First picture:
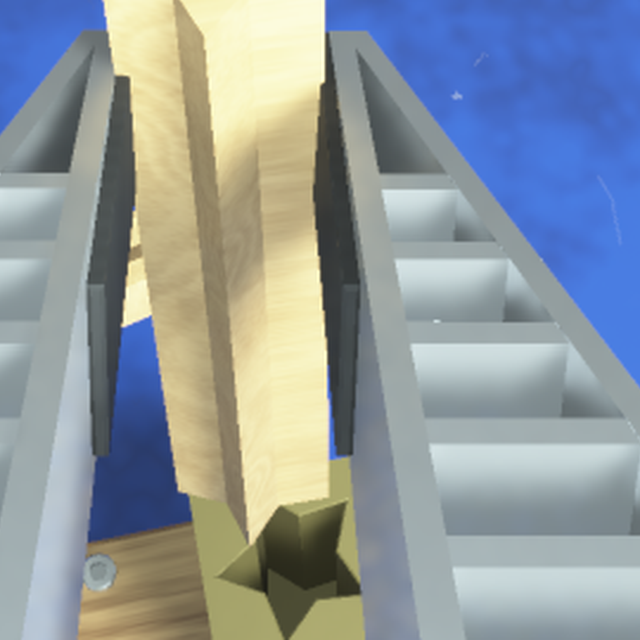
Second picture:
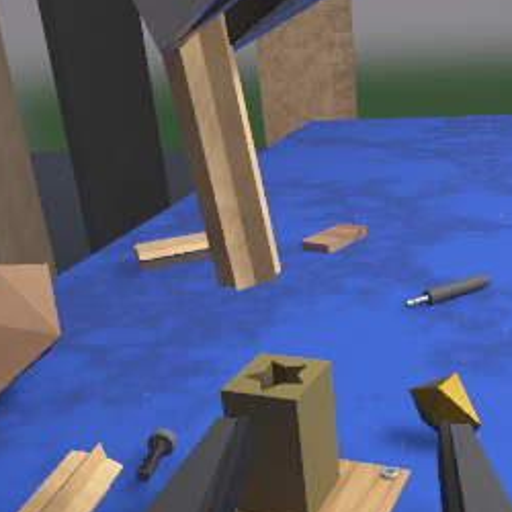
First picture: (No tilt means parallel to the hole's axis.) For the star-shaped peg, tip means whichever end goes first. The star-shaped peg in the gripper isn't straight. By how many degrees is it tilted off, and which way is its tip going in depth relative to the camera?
8°, tip toward the camera
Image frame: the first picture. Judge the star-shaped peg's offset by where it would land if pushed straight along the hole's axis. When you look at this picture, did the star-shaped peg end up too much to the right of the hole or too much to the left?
left
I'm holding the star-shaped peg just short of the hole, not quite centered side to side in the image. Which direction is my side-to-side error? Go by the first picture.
Leftward.
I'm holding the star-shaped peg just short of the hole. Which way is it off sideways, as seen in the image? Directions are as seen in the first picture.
Left.
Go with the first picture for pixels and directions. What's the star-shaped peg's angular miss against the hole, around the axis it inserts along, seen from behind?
4 degrees counterclockwise
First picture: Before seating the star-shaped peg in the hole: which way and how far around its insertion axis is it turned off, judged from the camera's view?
counterclockwise 4°
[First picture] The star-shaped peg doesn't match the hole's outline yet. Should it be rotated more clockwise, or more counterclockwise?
It should be rotated more clockwise.
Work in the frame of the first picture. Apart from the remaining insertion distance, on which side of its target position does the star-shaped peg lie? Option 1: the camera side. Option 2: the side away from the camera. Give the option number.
2
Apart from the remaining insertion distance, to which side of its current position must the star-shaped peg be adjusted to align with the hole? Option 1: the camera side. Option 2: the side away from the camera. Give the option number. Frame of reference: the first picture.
1
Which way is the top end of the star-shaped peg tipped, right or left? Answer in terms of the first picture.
It's tipped right.
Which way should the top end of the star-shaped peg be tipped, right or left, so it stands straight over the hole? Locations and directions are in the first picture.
It should be tipped left.
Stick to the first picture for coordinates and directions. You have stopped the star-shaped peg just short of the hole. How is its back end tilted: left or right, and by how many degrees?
Right, 2°
